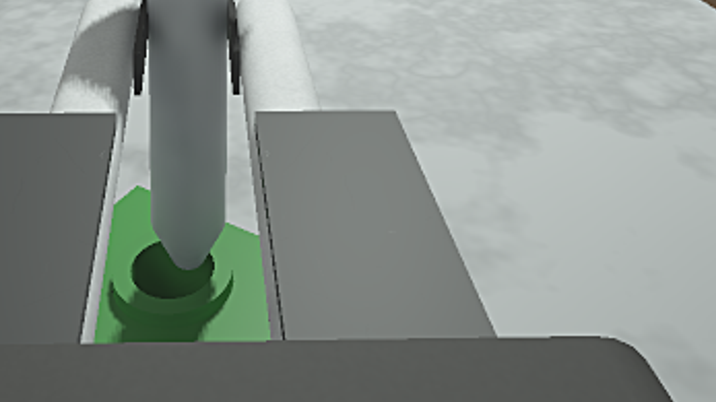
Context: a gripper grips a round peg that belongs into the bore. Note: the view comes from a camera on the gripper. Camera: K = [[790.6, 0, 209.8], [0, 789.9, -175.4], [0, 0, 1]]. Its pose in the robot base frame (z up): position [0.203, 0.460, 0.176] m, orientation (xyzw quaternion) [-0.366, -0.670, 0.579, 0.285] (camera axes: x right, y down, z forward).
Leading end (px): [188, 258]
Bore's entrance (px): [172, 267]
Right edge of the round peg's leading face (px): [203, 257]
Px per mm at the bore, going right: 4.1
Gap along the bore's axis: 2 mm
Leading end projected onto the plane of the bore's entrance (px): [188, 264]
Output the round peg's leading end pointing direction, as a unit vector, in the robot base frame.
[0.00, -0.05, -1.00]
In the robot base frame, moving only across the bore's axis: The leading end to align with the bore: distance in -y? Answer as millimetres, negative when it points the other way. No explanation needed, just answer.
3
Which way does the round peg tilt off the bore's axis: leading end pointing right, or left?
Left
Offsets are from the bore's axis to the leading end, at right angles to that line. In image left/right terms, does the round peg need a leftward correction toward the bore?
Yes
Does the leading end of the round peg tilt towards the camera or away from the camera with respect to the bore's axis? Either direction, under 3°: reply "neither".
neither
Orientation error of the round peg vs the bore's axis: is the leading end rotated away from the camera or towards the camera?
Away
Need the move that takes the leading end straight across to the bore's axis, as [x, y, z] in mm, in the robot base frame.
[2.9, -2.8, 0.0]
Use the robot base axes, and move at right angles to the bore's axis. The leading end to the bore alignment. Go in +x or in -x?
+x
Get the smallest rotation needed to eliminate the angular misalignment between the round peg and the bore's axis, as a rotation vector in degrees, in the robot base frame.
[3, 0, 0]
